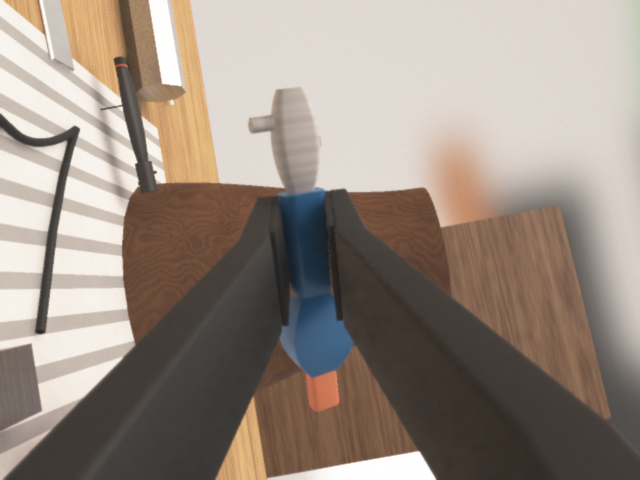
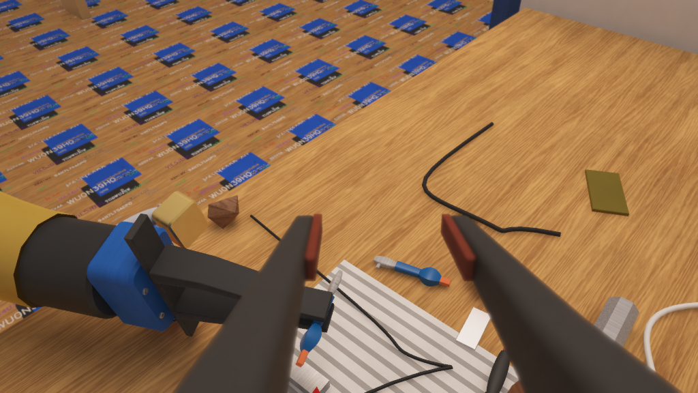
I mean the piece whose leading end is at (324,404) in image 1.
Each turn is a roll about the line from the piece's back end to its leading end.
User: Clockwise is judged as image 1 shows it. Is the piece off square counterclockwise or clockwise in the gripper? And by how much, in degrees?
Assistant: counterclockwise, 25°

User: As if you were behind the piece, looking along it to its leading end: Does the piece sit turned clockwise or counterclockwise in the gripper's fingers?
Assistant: counterclockwise
